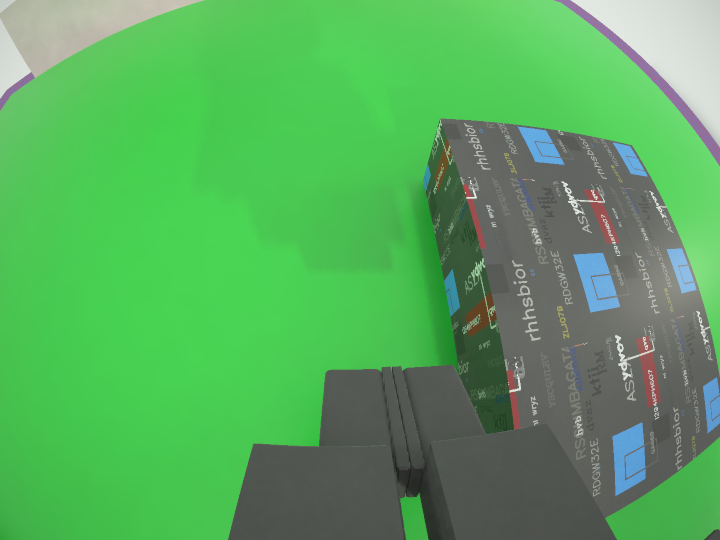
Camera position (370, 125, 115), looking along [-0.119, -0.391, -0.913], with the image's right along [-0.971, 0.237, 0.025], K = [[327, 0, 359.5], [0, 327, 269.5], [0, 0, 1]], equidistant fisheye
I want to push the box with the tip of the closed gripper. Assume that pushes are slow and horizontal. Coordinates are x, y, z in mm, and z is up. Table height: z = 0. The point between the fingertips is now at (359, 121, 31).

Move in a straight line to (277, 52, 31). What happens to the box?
It slides, and turns clockwise by about 30° (seen from above).

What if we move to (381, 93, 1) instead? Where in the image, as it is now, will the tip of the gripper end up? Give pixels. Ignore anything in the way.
(301, 325)

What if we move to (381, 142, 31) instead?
(324, 481)

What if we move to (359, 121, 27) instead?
(388, 383)
